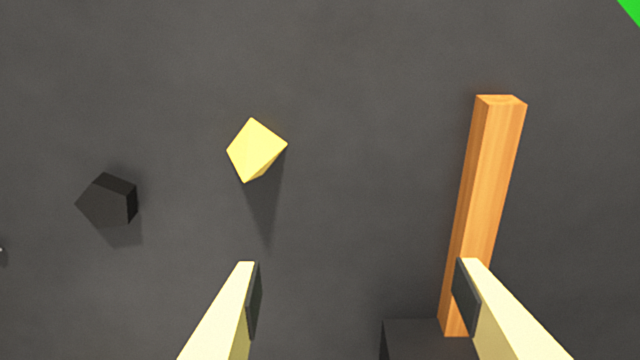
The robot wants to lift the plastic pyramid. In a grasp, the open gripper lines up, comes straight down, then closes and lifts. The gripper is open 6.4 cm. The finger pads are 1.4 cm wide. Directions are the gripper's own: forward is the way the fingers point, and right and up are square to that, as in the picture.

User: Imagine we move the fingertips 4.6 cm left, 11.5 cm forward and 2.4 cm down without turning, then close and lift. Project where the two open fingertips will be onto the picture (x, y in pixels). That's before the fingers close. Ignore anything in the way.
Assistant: [214, 182] and [317, 180]

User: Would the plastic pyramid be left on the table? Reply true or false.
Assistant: true

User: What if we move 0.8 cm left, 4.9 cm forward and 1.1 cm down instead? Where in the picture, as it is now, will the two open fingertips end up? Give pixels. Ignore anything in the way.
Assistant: [260, 222] and [400, 220]

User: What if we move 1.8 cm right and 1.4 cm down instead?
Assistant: [317, 306] and [500, 304]
